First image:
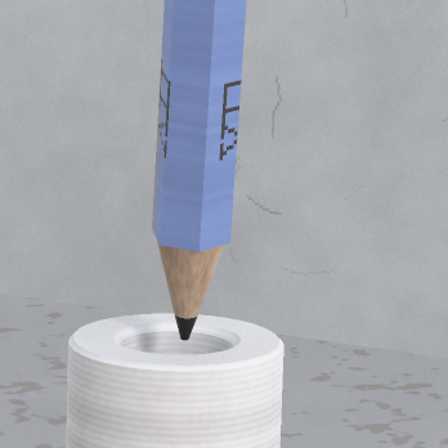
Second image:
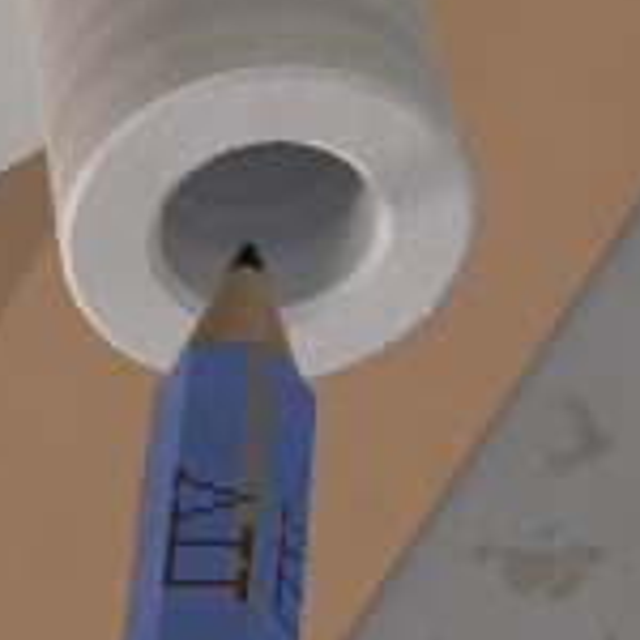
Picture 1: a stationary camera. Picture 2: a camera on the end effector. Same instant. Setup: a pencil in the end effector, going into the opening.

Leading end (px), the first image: [184, 338]
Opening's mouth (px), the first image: [176, 338]
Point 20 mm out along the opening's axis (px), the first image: [183, 114]
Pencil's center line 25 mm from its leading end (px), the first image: [201, 70]
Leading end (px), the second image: [249, 249]
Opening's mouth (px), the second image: [270, 236]
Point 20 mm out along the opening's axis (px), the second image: [333, 544]
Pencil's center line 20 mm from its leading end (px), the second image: [218, 559]
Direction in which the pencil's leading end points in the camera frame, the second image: [0.01, -0.67, 0.75]
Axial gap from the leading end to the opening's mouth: 0.2 mm
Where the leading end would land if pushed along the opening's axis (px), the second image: [248, 246]
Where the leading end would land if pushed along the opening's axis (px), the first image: [184, 341]
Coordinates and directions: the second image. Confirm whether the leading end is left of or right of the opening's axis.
Left
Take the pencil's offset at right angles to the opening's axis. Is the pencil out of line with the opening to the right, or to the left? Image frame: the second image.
left
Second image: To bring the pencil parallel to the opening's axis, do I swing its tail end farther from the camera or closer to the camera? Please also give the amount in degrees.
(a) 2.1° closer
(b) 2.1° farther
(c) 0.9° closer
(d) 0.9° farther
b
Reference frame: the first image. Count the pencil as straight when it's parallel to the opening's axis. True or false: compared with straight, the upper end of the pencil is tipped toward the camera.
True
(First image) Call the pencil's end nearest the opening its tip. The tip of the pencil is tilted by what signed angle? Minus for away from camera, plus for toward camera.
-10.8°
